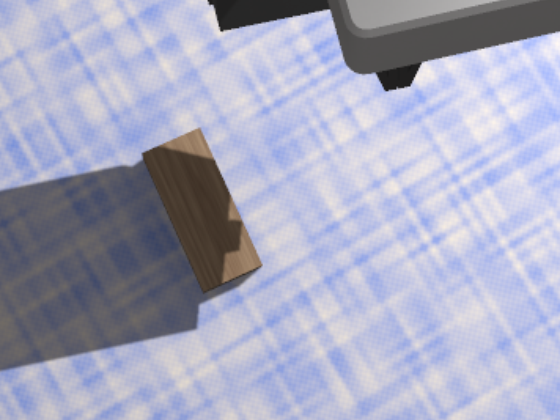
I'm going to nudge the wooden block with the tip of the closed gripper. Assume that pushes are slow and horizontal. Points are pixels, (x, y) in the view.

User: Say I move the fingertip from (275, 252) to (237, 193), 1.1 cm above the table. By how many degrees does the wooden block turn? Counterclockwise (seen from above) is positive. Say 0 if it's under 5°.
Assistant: 0
